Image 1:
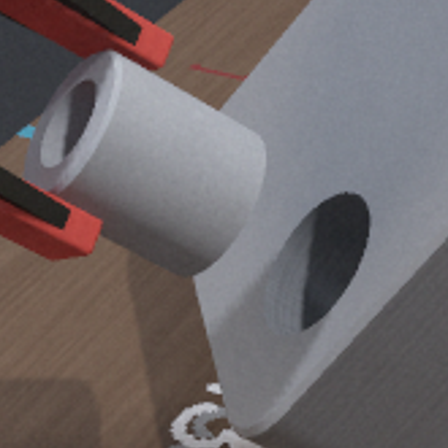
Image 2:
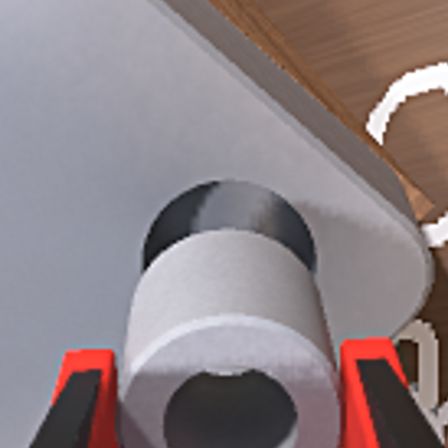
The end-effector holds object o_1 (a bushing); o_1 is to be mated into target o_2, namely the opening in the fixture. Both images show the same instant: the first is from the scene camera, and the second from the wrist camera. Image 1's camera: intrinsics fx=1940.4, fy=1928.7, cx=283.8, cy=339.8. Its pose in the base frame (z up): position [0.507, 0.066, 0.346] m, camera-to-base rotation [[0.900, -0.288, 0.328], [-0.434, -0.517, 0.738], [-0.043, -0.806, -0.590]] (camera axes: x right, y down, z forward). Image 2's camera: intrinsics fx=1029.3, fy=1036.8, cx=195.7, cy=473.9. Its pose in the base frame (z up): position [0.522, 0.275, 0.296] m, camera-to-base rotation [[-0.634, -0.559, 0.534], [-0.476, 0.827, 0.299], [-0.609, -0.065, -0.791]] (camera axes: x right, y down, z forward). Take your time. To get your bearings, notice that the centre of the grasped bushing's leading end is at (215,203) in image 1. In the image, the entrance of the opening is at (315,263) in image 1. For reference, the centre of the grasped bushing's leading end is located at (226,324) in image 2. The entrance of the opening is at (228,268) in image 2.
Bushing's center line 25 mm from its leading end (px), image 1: (77,128)
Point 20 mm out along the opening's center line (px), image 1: (215,203)
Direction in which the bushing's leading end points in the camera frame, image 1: [0.78, 0.40, 0.49]
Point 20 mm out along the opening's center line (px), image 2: (225,324)
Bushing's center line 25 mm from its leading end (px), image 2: (230,419)
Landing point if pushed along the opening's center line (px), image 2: (229,267)
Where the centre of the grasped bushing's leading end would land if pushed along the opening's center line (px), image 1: (316,264)

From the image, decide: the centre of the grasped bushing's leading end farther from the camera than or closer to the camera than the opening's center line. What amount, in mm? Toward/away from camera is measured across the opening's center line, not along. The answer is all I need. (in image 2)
Closer, 0.1 mm

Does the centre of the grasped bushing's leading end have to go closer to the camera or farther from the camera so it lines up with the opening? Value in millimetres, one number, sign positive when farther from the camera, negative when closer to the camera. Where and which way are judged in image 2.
0.1

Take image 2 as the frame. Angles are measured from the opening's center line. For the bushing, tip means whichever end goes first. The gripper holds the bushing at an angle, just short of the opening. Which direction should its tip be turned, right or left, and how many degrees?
Right, 2 degrees

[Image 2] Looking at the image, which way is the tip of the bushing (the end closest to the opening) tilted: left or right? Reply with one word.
left
